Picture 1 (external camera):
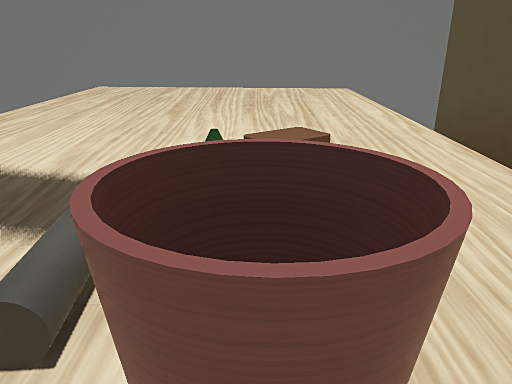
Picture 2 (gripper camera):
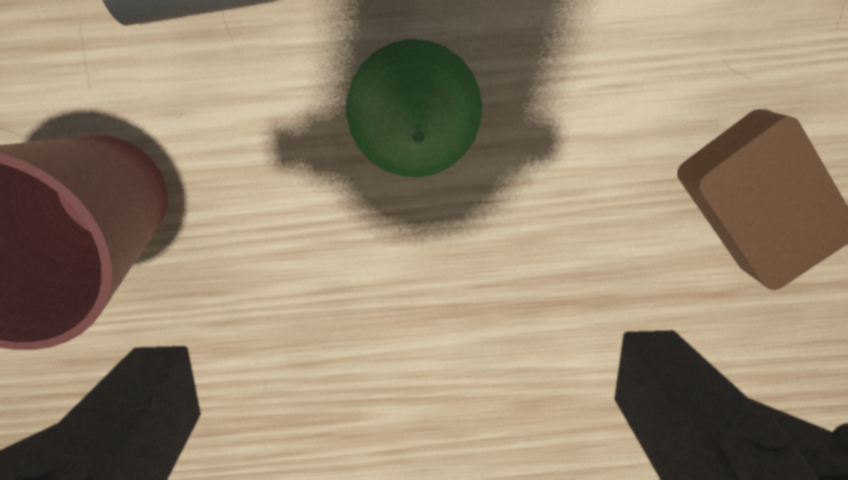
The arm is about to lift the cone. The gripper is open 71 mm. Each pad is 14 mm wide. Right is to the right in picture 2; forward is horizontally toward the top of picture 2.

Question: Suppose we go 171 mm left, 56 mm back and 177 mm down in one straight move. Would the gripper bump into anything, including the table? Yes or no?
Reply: Yes
